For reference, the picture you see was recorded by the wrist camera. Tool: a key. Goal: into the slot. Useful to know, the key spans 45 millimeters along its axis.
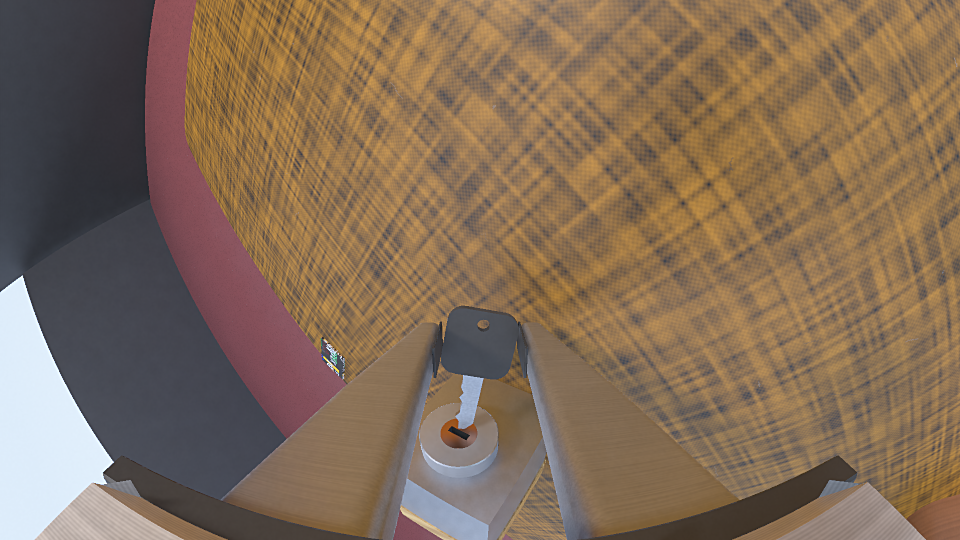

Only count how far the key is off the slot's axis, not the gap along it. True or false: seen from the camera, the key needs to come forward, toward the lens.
True
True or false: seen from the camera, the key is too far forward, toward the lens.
False
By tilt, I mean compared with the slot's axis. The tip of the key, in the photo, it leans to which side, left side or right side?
left
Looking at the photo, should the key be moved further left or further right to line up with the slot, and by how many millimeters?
Further left, 1.0 mm
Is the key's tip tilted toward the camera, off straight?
Yes.
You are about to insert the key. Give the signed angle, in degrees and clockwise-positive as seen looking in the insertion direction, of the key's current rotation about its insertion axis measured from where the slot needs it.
-31°
